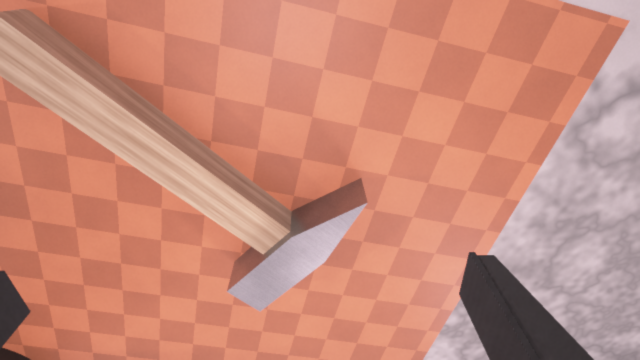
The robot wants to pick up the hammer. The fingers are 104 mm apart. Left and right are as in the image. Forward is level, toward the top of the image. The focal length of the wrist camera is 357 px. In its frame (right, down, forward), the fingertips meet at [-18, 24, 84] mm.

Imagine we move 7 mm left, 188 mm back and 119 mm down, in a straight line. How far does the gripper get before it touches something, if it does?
About 206 mm
